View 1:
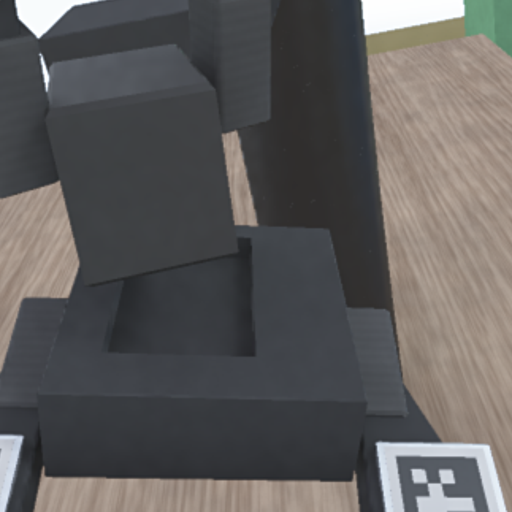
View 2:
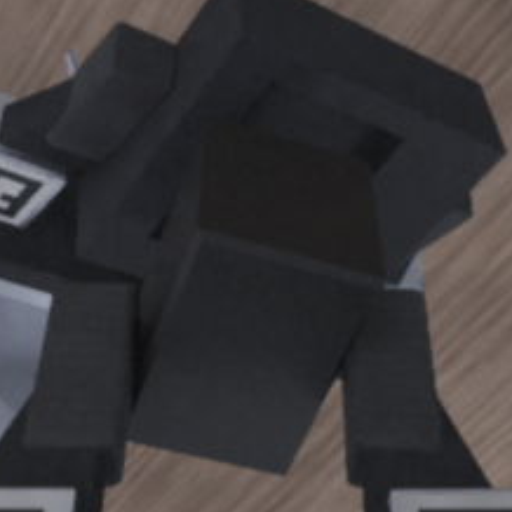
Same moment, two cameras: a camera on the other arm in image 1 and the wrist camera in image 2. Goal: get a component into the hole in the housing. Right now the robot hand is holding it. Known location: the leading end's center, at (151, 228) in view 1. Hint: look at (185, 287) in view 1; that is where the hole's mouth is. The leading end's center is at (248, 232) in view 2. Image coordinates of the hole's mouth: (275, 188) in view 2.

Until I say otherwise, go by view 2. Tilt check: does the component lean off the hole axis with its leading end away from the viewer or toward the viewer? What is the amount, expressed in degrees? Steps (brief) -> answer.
If it were straight, the component would be seen about 47° from end-on
It's seen about 36° from end-on
Its back end leans 47 - 36 = 11° toward the viewer, so its leading end points away from the viewer
Answer: 11 degrees away
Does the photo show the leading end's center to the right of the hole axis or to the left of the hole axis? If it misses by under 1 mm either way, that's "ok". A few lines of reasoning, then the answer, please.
Leading end at (248, 232), hole at (275, 188)
Gap along the axis ≈ 10.8 mm
Pushed straight in, it lands at (242, 175)
Its miss has a component of 30.9 px to the left
Scale that way ≈ 7.27 px/mm
Offset = 30.9 / 7.27 = 4.3 mm
Answer: left
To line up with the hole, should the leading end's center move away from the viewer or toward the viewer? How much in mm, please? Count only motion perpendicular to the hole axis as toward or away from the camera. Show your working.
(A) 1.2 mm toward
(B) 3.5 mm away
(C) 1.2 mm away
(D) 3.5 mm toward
View 2: leading end at (248, 232), hole at (275, 188)
View 1: leading end at (151, 228), hole at (185, 287)
Let g be the gap along the axis, d the offset away from view 2's camera, and s the offset to the right in view 2
s ≈ -4.3 mm
In view 2 it looks 5.1 mm out along the axis: 0.7 g + 0.71 d + 0.01 s = 5.1
In view 1 it looks 9.0 mm out along the axis: 0.81 g - 0.48 d + 0.34 s = 9.0
Solving: g = 10.9 mm, d = -3.5 mm
Answer: B
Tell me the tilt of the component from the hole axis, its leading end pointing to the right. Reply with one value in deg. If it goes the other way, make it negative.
+5
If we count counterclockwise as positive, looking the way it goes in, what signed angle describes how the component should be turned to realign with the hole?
-13°
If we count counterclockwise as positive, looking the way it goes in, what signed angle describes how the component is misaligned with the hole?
13°
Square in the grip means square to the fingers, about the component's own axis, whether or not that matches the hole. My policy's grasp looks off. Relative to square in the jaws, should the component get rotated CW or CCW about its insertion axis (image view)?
CCW
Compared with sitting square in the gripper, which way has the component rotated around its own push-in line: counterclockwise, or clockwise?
It has rotated clockwise, by 17 degrees.
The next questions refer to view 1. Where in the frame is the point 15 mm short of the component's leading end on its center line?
(134, 137)
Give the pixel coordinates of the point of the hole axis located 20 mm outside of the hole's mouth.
(188, 178)
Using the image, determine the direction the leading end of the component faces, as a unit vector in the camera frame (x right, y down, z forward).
[0.11, 0.91, 0.39]
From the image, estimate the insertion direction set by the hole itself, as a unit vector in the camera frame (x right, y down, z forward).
[-0.08, 0.88, 0.48]
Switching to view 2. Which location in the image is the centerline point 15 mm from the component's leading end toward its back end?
(246, 308)
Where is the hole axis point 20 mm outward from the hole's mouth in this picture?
(291, 300)
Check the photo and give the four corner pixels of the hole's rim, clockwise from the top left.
(271, 79), (406, 139), (278, 281), (148, 237)
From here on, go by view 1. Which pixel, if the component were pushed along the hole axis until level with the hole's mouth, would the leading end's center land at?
(151, 285)
